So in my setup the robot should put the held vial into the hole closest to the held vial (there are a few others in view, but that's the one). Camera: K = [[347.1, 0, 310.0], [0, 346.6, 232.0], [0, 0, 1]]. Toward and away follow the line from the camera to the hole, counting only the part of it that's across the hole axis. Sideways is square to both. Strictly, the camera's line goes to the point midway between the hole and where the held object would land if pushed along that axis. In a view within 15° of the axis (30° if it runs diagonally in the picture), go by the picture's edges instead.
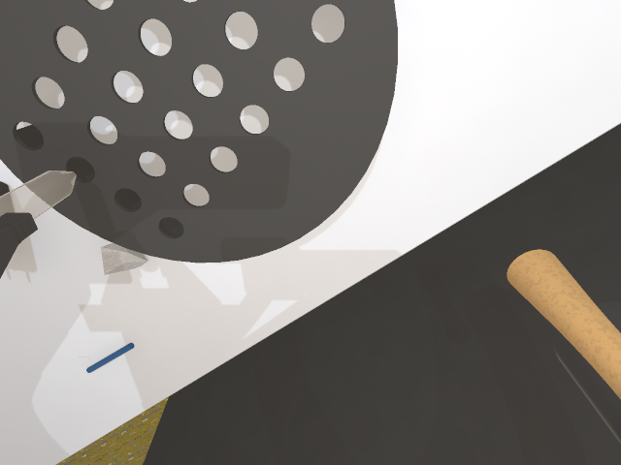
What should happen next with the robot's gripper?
It's lined up and straight, so slide it straight in.
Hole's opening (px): (80, 170)
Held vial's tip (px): (72, 174)
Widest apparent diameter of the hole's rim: 32 px
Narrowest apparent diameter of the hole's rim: 22 px
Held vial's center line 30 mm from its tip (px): (28, 202)
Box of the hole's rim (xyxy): [66, 156, 95, 182]
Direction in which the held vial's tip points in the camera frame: [0.00, -0.50, 0.86]
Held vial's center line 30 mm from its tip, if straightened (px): (28, 202)
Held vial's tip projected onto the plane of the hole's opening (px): (80, 170)
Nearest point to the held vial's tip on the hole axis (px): (72, 174)
